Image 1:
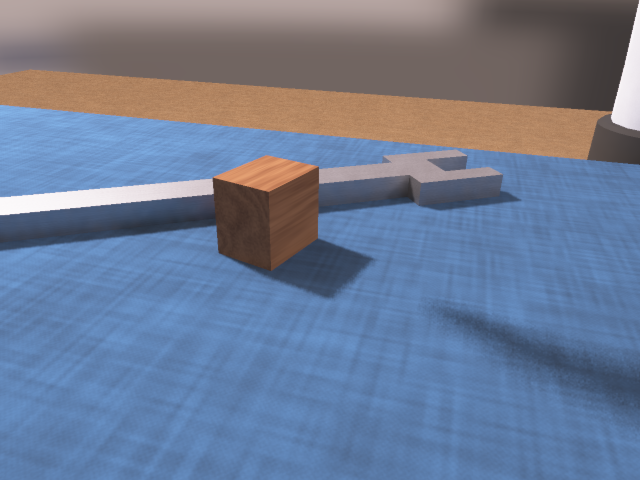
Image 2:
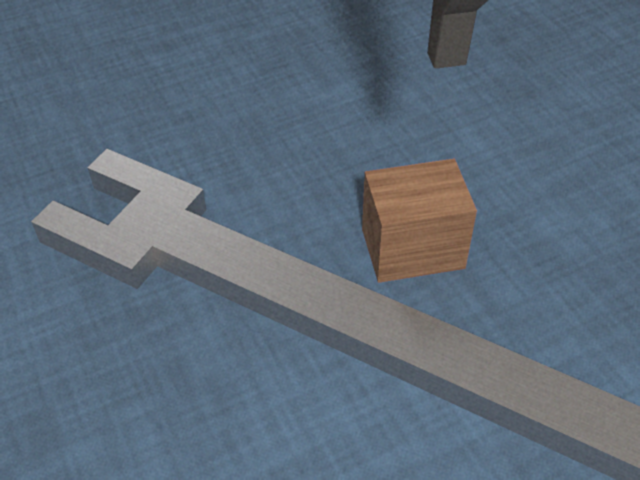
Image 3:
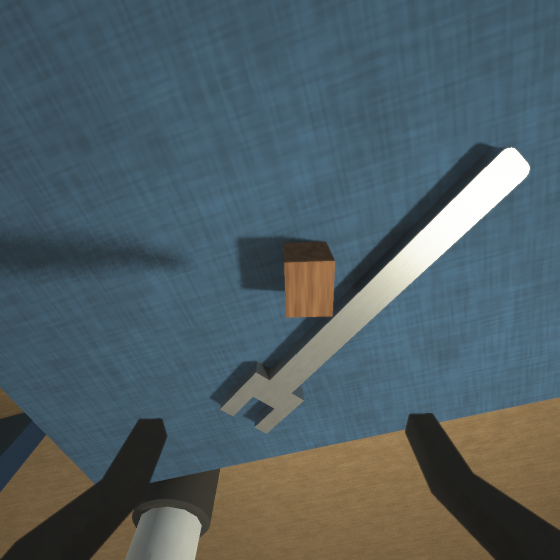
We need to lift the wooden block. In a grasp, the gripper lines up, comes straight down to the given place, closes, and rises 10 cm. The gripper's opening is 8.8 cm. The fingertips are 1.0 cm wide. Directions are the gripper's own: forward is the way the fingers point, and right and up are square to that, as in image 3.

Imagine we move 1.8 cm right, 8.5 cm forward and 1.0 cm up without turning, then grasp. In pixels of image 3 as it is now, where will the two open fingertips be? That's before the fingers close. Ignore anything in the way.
(239, 294) and (383, 291)

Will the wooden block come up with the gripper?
No.

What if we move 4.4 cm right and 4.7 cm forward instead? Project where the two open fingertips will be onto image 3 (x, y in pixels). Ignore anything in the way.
(282, 345) and (456, 341)

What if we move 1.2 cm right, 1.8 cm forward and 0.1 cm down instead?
(208, 391) and (417, 387)

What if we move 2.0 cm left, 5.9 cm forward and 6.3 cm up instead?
(141, 219) and (333, 214)

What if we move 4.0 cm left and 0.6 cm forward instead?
(68, 415) and (296, 411)

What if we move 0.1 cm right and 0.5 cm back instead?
(164, 440) and (416, 435)

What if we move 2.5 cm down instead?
(177, 471) and (396, 467)

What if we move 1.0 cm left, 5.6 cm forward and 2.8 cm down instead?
(191, 376) and (342, 373)
